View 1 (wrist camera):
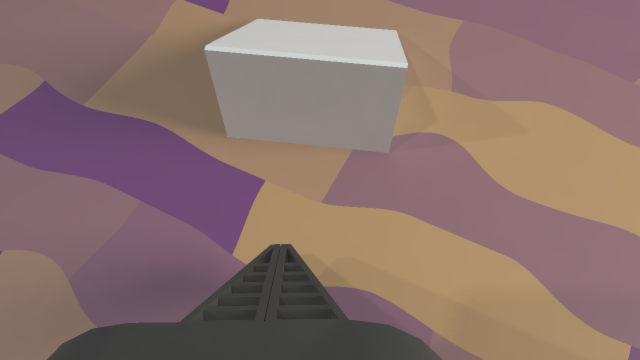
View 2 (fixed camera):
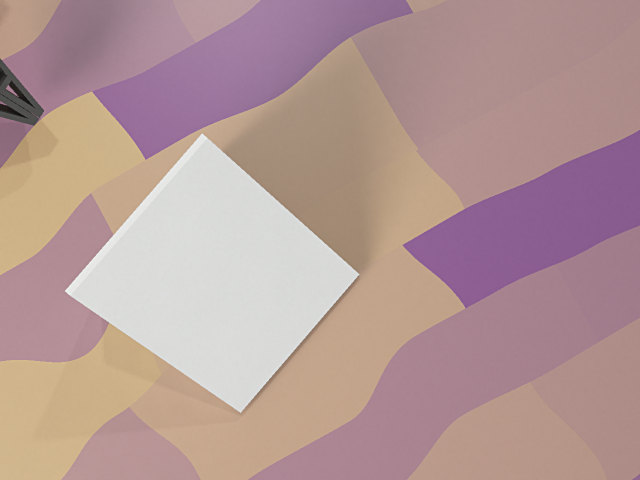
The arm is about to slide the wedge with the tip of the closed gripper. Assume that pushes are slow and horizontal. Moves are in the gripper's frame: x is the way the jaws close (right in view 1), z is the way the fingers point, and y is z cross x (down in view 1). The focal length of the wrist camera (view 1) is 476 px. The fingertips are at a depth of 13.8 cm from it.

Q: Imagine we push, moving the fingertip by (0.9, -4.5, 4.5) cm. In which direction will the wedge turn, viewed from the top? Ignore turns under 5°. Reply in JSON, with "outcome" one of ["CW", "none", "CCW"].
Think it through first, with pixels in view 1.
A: The push goes from (281, 268) to (310, 101).
In view 1, it goes mostly up.
The center of mass is at (314, 72). Projected to the push's height, it's at (314, 79).
The push's line passes through the center of mass.
Pushing up, through the center of mass, slides it with almost no turn.
Answer: {"outcome": "none"}

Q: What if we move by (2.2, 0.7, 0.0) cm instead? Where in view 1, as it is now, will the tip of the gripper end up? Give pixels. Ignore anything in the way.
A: (358, 289)

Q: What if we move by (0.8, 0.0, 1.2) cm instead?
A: (310, 252)

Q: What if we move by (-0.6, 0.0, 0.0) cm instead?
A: (259, 268)
